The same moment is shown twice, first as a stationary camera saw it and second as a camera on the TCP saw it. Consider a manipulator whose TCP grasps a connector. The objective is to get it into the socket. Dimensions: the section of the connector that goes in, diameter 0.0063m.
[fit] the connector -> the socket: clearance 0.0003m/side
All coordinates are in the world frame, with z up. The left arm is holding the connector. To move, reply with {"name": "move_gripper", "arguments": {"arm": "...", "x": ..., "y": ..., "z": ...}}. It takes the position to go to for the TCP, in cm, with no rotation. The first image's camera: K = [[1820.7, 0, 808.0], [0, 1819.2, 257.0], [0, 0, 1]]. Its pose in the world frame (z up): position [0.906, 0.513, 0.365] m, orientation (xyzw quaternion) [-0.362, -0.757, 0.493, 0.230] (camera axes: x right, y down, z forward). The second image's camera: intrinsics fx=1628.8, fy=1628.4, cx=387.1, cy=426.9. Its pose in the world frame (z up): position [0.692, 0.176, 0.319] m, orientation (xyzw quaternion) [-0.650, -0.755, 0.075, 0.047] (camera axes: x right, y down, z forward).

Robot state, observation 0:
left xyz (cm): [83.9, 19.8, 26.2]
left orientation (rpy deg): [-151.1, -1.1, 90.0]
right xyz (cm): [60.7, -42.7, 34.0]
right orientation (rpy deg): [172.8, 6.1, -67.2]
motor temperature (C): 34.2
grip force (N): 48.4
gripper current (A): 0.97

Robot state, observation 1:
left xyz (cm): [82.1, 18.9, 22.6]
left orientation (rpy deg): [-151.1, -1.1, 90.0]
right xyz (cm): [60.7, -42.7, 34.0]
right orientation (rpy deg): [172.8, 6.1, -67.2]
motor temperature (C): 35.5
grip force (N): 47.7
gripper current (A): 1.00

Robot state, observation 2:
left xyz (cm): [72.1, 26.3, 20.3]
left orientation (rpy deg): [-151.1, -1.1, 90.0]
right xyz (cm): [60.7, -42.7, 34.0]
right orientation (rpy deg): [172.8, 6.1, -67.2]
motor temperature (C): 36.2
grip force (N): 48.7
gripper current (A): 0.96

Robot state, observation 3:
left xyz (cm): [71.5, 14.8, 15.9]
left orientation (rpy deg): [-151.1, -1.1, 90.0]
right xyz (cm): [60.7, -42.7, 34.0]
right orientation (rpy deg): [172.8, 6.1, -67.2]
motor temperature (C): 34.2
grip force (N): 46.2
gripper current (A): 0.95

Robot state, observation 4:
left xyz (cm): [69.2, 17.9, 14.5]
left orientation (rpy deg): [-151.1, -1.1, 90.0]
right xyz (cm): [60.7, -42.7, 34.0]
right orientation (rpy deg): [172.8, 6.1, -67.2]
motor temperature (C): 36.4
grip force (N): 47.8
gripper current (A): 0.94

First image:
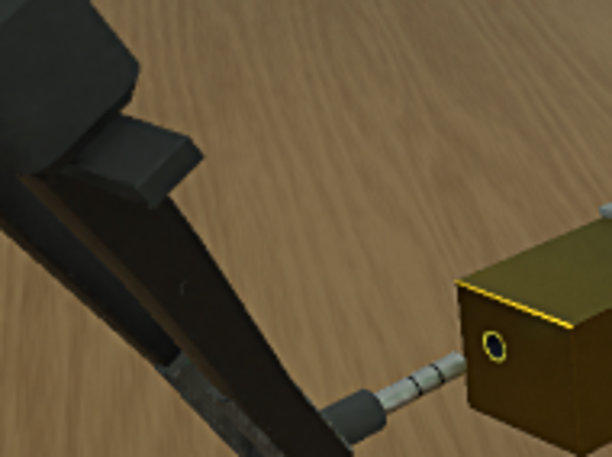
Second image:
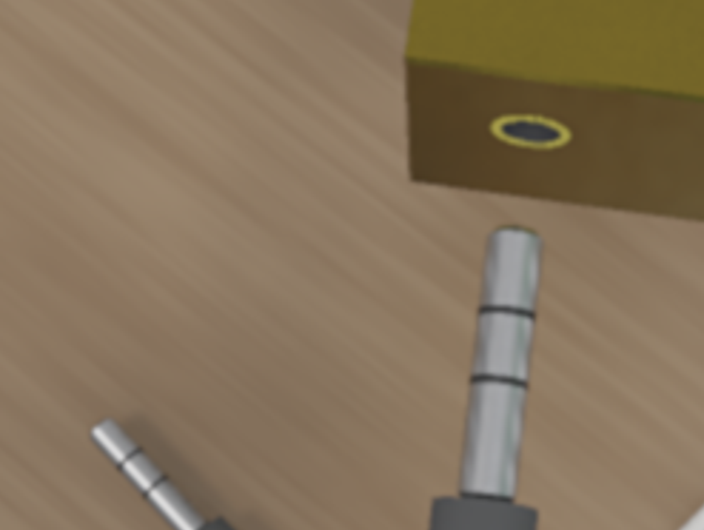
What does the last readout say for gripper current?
0.94 A
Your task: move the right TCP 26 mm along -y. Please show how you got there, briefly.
Now at [60.7, -42.7, 34.0]
Move by [0.0, -2.6, 0.0]
x: 60.7 + 0.0 = 60.7
y: -42.7 - 2.6 = -45.3
z: 34.0 + 0.0 = 34.0
Answer: {"name": "move_gripper", "arguments": {"arm": "right", "x": 60.7, "y": -45.3, "z": 34.0}}
